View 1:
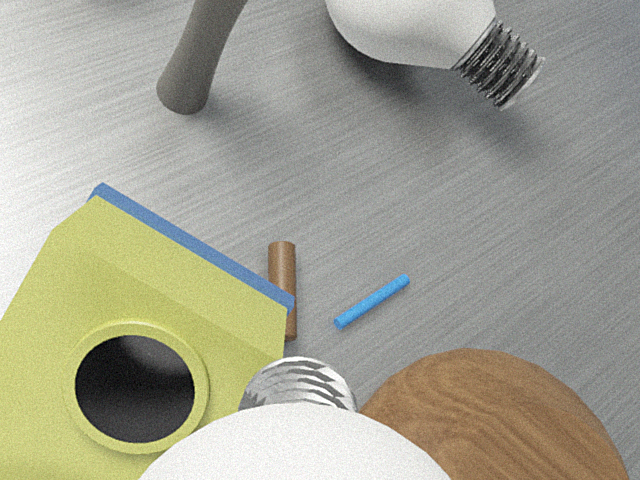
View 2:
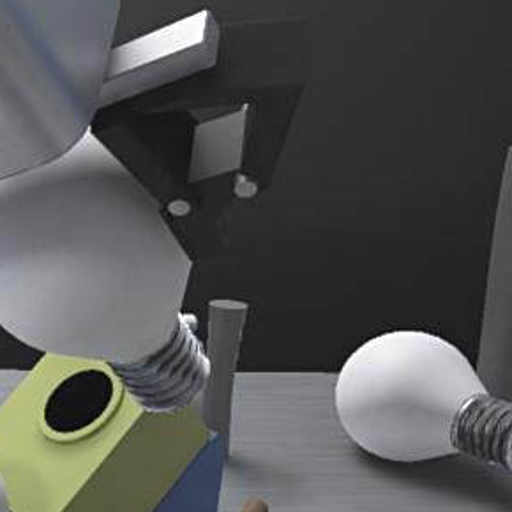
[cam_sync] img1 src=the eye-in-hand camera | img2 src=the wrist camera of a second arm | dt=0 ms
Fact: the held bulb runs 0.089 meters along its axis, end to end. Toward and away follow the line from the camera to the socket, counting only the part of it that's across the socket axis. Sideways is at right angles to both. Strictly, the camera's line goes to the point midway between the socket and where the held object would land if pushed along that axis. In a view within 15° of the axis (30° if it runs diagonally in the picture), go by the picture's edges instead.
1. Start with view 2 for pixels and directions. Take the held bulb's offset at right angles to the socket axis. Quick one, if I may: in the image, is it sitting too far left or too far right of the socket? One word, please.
right
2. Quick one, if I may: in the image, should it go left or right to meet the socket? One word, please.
left
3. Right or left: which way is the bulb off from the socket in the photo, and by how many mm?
Right, 27.6 mm
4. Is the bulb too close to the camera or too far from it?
Too close
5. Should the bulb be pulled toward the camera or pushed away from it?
pushed
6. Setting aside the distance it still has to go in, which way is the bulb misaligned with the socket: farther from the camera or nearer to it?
Nearer
